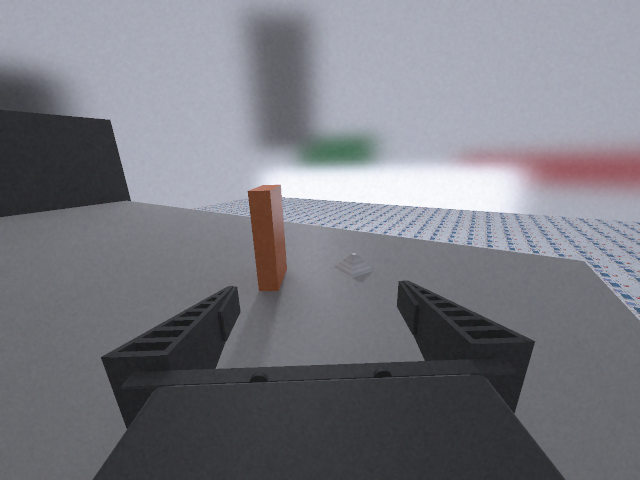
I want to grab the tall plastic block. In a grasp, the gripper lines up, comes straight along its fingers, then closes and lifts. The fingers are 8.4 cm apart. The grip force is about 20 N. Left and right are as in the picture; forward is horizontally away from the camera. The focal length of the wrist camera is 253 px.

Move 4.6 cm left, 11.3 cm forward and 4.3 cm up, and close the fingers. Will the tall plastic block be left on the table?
No
